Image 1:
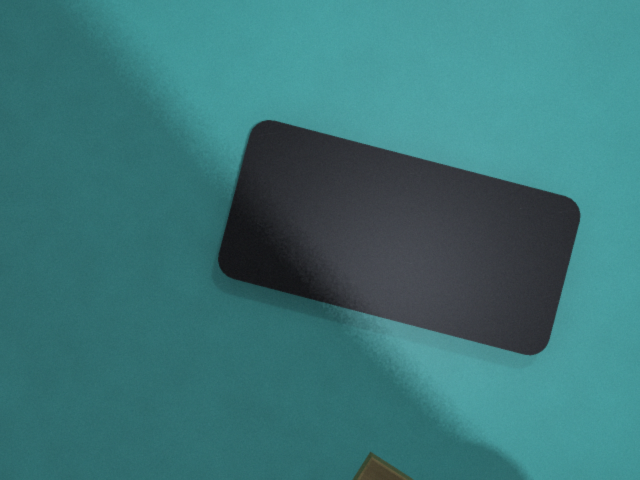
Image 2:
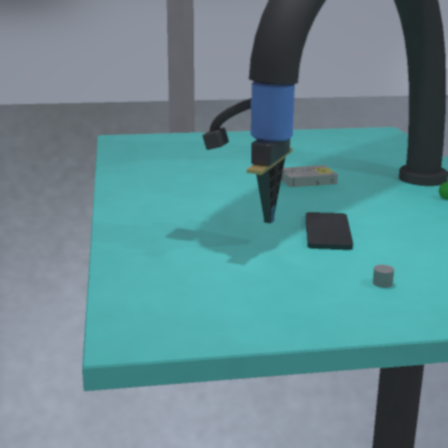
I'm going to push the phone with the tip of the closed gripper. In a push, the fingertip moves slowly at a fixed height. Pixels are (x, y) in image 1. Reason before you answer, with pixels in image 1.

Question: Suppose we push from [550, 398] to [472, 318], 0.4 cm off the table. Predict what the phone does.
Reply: Center of mass: [398, 237]
Looking along the push, its line passes 0.1 cm left of the center of mass.
The fingertip meets that side 58° from head-on, so it slides along it, and the force ends up right of the center of mass.
That turns it counterclockwise.
Answer: It slides, and turns counterclockwise by about 10° (seen from above).
